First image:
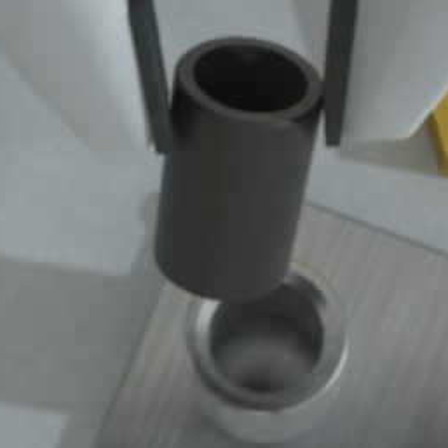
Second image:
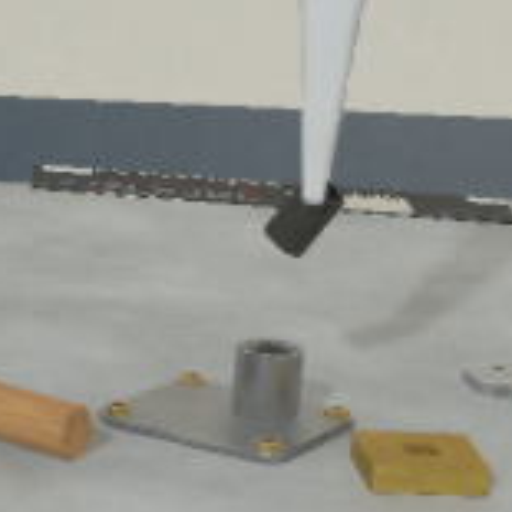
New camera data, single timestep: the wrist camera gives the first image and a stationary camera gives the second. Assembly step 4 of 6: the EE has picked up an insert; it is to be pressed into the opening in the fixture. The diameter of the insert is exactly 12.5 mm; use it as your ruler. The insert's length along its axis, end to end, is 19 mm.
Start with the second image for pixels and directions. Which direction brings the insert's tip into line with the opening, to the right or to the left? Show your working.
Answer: Leading end at [283, 241], opening at [270, 347]
Gap along the axis ≈ 28.1 mm
Pushed straight in, it lands at [274, 343]
Its miss has a component of 3.0 px to the right
Scale that way ≈ 3.75 px/mm
Offset = 3.0 / 3.75 = 0.8 mm
Answer: left
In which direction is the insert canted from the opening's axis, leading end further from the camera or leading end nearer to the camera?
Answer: further
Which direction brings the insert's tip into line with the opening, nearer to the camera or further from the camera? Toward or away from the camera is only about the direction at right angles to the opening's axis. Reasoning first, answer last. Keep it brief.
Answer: The second image: leading end at [283, 241], opening at [270, 347]
The first image: leading end at [221, 254], opening at [265, 333]
Let g be the gap along the axis, d the offset away from the second image's camera, and s the offset to the right in the second image
s ≈ 0.8 mm
In the second image it looks 28.2 mm out along the axis: 0.97 g + 0.25 d = 28.2
In the first image it looks -4.0 mm across the axis (right is positive): -1.0 d - 0.08 s = -4.0
Solving: g = 28.1 mm, d = 3.9 mm
Answer: nearer
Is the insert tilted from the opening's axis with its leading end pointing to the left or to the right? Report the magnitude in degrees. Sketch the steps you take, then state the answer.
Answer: Leading end at [283, 241]
10 mm back along its center line: [305, 213]
If it were straight, that would be at [286, 204]
The difference has a component of 19.8 px to the right
At about 3.8 px/mm, that's 19.8 / 3.8 = 5.2 mm
Its top leans asin(5.2 / 10) = 31° that way, so its leading end points to the left
Answer: 31° left
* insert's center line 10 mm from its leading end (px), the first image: [236, 166]
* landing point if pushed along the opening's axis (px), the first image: [229, 329]
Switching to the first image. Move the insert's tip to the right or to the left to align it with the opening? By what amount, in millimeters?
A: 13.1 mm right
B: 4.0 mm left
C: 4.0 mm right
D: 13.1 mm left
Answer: C
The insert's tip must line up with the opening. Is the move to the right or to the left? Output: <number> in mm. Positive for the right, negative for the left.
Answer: 4.0
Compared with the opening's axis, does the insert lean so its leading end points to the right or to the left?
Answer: left
